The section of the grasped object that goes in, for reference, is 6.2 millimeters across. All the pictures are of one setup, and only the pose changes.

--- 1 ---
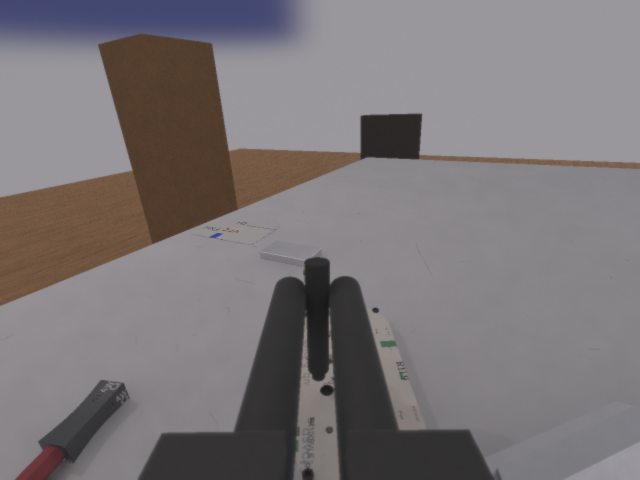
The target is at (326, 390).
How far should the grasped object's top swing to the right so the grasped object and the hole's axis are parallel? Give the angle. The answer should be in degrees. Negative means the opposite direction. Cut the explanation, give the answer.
-2.5
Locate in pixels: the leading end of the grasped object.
(318, 376)
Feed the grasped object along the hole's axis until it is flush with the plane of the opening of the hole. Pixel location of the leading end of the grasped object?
(319, 389)
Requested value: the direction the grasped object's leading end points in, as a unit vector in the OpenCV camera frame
[0.01, 0.95, 0.31]

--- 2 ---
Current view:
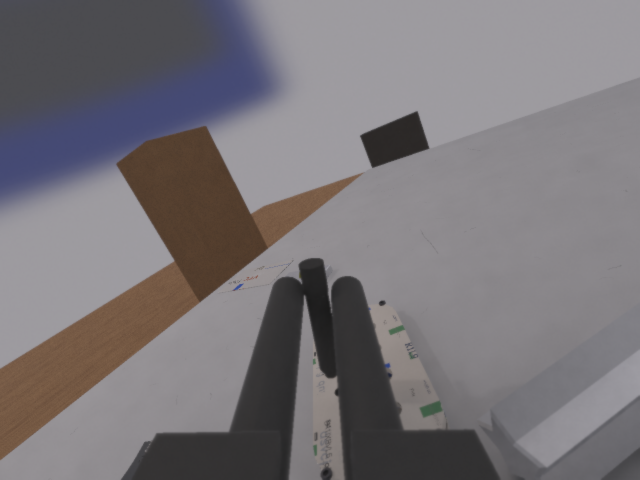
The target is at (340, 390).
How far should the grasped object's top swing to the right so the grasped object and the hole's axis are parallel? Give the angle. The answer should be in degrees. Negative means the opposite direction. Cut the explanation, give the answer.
-12.9
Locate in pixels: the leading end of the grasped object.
(331, 373)
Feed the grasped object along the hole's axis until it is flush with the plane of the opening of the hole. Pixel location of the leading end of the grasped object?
(339, 389)
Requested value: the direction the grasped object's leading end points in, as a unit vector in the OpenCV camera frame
[0.16, 0.93, 0.34]

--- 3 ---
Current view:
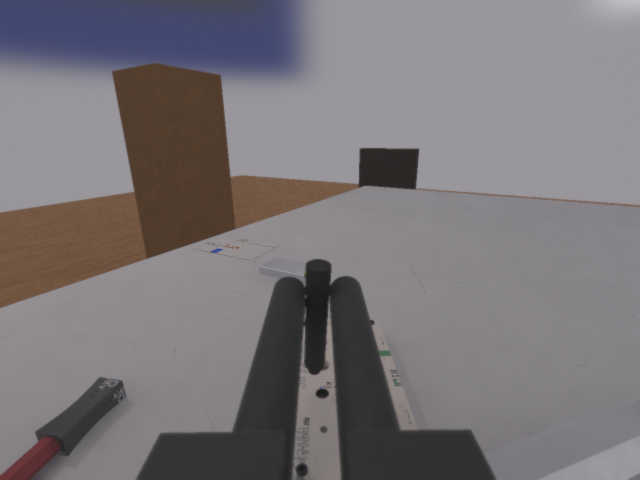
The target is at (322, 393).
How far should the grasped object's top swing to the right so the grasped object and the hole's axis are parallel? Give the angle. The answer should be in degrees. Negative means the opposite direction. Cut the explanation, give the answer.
-2.7
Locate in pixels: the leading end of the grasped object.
(314, 370)
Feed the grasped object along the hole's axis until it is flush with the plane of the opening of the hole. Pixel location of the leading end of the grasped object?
(314, 390)
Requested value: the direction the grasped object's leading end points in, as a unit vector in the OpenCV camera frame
[-0.04, 0.91, 0.42]

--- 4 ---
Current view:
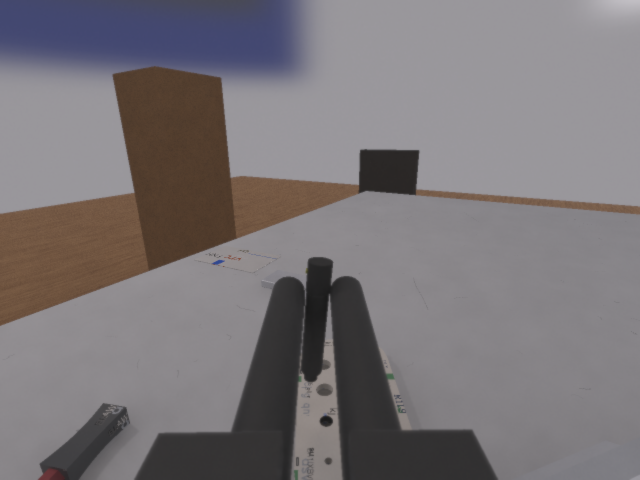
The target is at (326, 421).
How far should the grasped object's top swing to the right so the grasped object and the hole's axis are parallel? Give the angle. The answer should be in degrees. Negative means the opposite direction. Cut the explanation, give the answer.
-5.2
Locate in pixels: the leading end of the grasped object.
(310, 377)
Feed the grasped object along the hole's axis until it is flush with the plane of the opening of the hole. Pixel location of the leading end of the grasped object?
(311, 420)
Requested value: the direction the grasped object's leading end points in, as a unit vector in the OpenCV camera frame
[-0.08, 0.96, 0.28]

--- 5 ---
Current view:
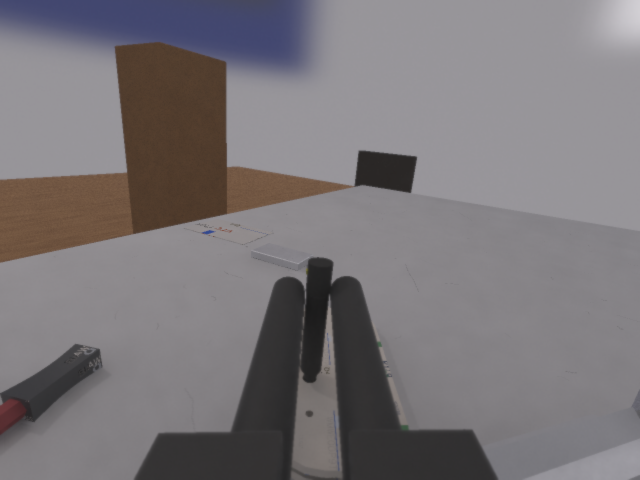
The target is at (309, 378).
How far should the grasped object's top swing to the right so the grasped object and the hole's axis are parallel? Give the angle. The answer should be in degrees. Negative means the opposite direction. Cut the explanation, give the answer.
-0.2
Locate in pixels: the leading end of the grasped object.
(309, 376)
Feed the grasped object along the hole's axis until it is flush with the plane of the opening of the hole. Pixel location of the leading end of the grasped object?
(309, 377)
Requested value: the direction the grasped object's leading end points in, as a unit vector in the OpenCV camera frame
[-0.09, 0.95, 0.31]

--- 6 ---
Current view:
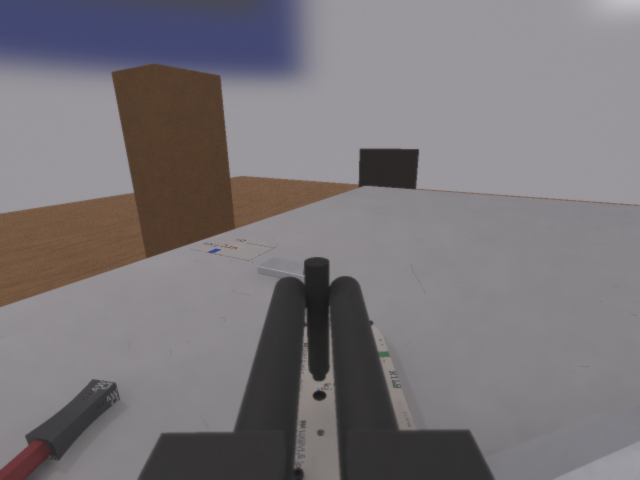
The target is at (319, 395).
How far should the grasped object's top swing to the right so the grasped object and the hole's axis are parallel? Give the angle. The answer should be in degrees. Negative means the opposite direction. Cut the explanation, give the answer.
0.3
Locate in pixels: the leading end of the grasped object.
(319, 377)
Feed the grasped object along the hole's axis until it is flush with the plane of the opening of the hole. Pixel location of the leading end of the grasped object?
(319, 395)
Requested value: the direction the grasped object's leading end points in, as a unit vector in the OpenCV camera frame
[0.02, 0.95, 0.30]

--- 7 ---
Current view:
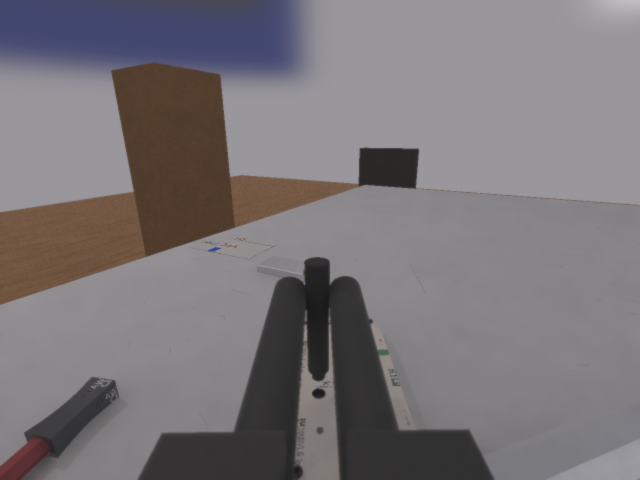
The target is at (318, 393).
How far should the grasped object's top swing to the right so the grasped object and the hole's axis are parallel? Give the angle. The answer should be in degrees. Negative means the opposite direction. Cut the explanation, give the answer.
0.0
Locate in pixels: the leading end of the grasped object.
(318, 376)
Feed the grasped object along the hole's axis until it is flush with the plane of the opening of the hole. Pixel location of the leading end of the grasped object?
(318, 393)
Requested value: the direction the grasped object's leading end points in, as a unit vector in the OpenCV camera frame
[0.01, 0.95, 0.31]

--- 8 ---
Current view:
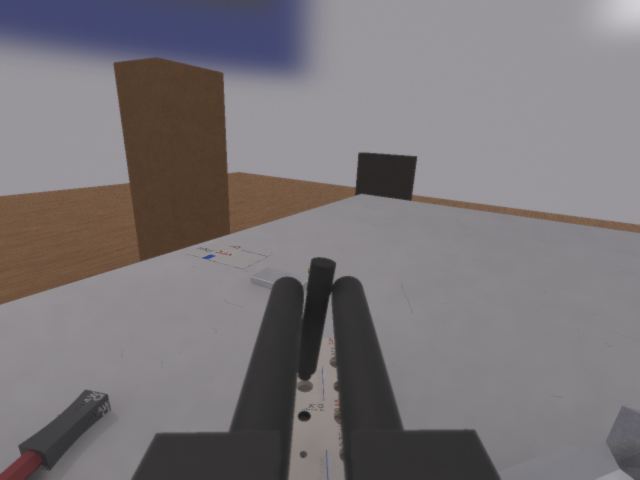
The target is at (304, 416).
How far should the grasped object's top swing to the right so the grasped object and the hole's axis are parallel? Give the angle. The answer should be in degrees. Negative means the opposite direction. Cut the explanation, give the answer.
-6.2
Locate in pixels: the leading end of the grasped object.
(304, 376)
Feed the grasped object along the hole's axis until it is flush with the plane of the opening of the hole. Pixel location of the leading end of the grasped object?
(302, 420)
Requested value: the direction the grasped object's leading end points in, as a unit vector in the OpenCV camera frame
[-0.15, 0.94, 0.30]
